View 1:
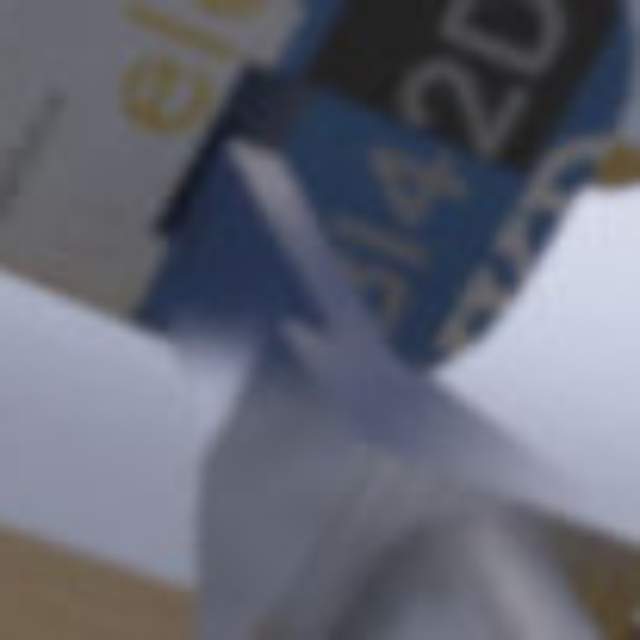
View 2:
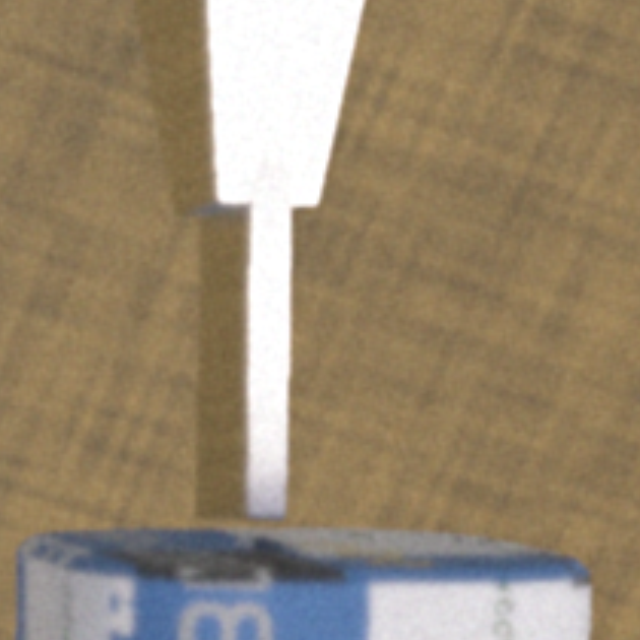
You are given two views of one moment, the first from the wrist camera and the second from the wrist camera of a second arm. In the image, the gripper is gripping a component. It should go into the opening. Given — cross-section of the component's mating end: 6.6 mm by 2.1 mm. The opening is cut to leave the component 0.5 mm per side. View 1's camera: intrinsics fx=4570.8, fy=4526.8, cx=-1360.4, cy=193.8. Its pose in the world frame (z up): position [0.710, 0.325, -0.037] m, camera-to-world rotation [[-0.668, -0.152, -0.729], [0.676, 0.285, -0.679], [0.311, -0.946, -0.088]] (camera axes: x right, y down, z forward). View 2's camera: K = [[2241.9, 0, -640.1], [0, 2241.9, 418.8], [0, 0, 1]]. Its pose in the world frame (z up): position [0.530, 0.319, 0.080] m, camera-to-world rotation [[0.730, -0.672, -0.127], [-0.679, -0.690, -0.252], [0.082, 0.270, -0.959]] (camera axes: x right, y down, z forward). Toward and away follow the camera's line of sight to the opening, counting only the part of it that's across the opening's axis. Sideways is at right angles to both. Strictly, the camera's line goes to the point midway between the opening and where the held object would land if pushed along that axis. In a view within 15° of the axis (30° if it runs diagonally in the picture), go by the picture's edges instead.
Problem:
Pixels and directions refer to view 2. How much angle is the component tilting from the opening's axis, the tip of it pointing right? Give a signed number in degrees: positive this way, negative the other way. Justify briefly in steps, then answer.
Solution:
Tip at (239, 519)
20 mm back along its center line: (244, 166)
If it were straight, that would be at (245, 161)
The difference has a component of 1.2 px left
At about 19.15 px/mm, that's 1.2 / 19.15 = 0.1 mm
Its tail end leans asin(0.1 / 20) = 0° that way
Final answer: 0
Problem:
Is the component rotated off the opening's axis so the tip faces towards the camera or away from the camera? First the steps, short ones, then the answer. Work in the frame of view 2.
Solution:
If it were straight, the component would be seen about 85° from end-on
It's seen about 91° from end-on
Its tail end leans 91 - 85 = 6° away from the camera, so its tip points towards the camera
Final answer: Towards
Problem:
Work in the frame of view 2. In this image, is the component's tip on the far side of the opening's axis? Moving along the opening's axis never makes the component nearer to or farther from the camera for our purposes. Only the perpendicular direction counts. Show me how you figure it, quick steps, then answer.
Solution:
View 2: tip at (239, 519), opening at (254, 542)
View 1: tip at (210, 222), opening at (232, 161)
Let g be the gap along the axis, d the offset away from view 2's camera, and s the offset to the right in view 2
s ≈ -0.8 mm
In view 2 it looks 1.2 mm out along the axis: 0.99 g + 0.1 d = 1.2
In view 1 it looks -2.1 mm across the axis (right is positive): -1.0 d + 0.01 s = -2.1
Solving: g = 1.0 mm, d = 2.1 mm
Final answer: Yes
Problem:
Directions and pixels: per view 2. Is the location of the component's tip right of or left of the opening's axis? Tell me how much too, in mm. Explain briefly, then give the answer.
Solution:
Tip at (239, 519), opening at (254, 542)
Gap along the axis ≈ 1.0 mm
Pushed straight in, it lands at (238, 537)
Its miss has a component of 16.1 px left
Scale that way ≈ 19.31 px/mm
Offset = 16.1 / 19.31 = 0.8 mm
Final answer: 0.8 mm left
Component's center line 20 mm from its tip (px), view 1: (329, 451)
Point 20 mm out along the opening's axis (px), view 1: (406, 338)
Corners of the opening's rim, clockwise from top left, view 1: (246, 57), (318, 88), (218, 263), (147, 233)
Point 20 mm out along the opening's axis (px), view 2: (261, 178)
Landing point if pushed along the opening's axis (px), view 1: (202, 214)
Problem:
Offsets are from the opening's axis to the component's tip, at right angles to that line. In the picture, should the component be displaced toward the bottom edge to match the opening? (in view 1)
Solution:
No
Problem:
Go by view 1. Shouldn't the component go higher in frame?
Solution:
Yes
